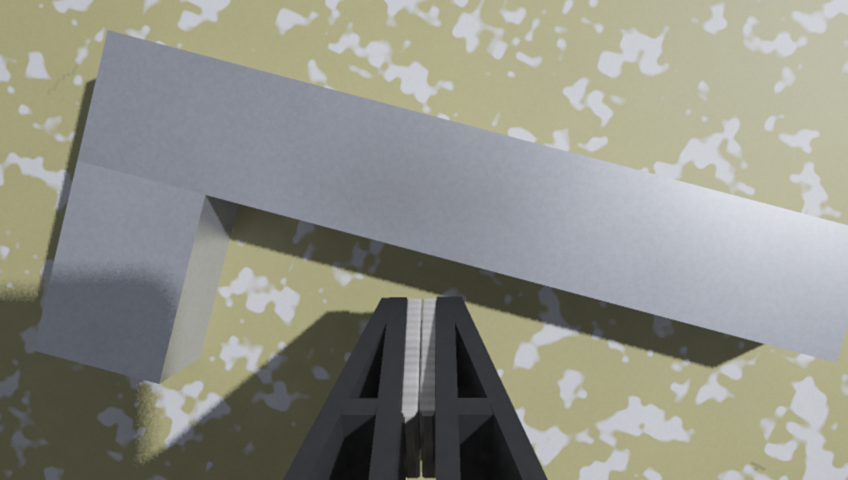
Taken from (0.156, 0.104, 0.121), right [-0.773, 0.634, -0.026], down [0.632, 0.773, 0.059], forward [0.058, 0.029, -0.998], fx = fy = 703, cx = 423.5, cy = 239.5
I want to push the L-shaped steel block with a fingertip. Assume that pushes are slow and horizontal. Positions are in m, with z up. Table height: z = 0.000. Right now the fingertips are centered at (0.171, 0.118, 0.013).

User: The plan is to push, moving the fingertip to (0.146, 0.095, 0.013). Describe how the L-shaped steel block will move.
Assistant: It slides, and turns counterclockwise by about 20° (seen from above).
